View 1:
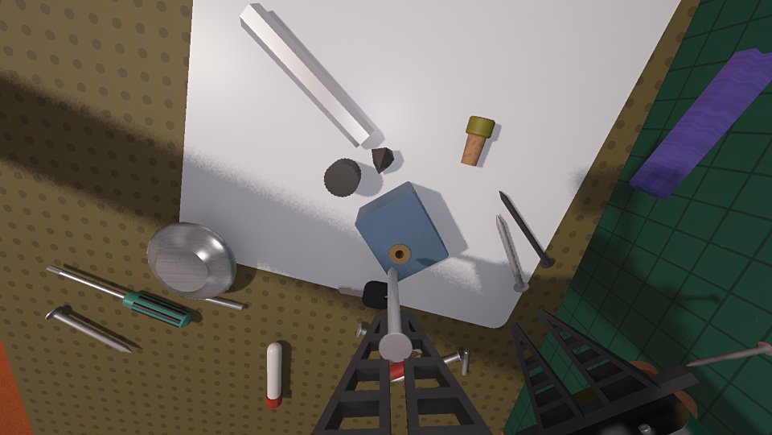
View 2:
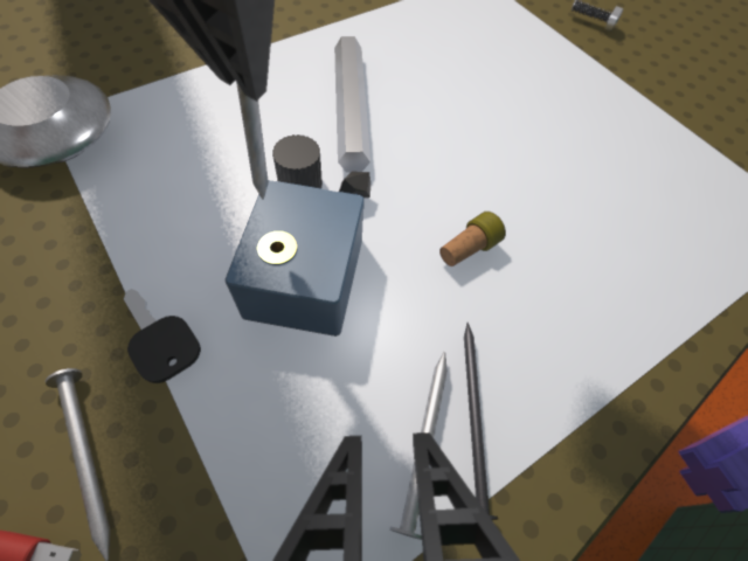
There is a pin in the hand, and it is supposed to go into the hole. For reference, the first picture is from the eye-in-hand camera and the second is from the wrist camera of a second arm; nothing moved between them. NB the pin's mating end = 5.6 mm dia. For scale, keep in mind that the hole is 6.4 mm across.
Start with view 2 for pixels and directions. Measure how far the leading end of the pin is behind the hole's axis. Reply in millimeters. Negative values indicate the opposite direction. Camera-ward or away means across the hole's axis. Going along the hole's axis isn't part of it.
6.3

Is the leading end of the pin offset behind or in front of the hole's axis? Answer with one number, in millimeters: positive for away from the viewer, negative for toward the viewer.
6.3

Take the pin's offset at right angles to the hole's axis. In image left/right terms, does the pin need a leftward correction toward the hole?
No

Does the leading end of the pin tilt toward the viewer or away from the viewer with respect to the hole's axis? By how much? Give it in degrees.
3° toward

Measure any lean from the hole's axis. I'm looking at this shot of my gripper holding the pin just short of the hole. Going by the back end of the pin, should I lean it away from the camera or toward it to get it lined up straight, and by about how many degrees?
Toward the camera, 3°

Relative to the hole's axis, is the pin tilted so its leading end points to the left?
Yes

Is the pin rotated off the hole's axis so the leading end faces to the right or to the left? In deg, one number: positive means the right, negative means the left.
-4

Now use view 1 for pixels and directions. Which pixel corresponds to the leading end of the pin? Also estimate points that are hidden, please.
(391, 267)

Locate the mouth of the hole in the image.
(399, 254)

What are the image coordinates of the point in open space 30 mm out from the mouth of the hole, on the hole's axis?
(402, 277)

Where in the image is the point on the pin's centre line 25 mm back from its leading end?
(392, 287)

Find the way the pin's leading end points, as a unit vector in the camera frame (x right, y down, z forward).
[0.00, -0.25, 0.97]

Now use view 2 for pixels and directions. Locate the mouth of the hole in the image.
(277, 247)

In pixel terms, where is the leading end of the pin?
(262, 198)

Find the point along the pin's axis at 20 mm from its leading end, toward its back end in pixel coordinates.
(256, 156)

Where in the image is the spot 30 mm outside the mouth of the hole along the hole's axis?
(265, 198)

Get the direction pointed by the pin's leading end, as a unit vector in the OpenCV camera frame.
[-0.10, 0.56, 0.83]

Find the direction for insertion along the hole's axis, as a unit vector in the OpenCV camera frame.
[-0.05, 0.50, 0.86]

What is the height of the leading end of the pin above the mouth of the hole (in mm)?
22.6

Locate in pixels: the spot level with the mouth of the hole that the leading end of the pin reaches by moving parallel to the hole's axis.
(271, 235)

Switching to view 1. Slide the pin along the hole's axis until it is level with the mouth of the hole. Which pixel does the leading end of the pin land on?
(391, 250)
